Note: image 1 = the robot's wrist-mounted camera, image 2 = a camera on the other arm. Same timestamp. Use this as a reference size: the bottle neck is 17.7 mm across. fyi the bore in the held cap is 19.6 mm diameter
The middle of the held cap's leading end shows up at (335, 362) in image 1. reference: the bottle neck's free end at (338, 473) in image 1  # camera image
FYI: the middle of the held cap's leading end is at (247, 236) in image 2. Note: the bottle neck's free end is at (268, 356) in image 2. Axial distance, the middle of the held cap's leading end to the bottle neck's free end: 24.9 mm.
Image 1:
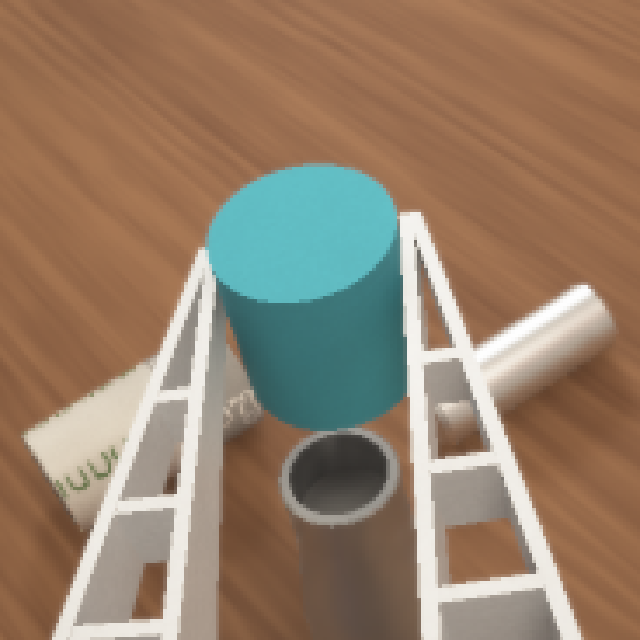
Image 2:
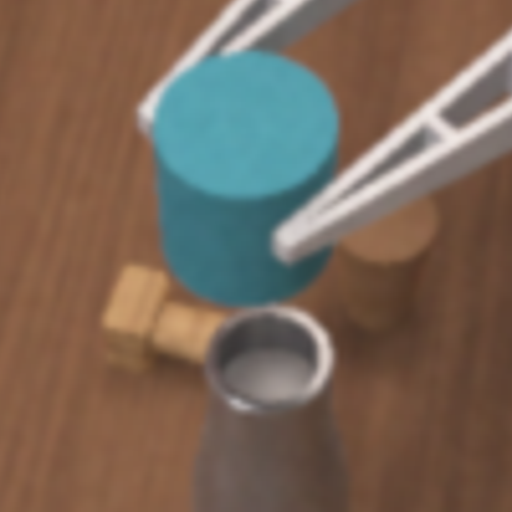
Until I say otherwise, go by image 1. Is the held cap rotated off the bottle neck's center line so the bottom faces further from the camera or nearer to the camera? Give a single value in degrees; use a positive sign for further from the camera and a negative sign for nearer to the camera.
0
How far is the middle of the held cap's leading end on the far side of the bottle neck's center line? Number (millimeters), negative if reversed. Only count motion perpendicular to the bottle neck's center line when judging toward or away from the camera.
-0.9
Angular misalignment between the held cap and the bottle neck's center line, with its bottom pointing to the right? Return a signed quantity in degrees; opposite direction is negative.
0
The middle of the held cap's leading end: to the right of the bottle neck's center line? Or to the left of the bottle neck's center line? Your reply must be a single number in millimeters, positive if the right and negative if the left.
3.8
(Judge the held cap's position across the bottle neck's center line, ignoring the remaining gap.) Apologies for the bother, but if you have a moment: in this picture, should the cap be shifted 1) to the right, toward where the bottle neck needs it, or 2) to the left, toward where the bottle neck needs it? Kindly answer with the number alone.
2
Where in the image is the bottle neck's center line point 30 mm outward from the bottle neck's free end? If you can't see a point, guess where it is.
(299, 340)
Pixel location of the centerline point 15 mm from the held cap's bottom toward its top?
(315, 285)
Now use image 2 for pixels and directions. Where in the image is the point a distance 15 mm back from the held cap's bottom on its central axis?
(246, 168)
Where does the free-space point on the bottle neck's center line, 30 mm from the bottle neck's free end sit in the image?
(266, 232)
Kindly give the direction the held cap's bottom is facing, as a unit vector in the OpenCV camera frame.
[-0.01, 0.69, 0.72]
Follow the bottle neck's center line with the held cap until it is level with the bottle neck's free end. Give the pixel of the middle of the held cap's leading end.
(250, 338)
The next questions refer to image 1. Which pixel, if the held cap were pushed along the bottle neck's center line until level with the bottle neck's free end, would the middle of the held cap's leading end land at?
(365, 471)
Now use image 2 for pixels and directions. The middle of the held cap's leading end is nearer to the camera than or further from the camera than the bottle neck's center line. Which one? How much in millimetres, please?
3.0 mm further
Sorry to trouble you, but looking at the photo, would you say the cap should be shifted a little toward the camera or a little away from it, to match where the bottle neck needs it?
toward
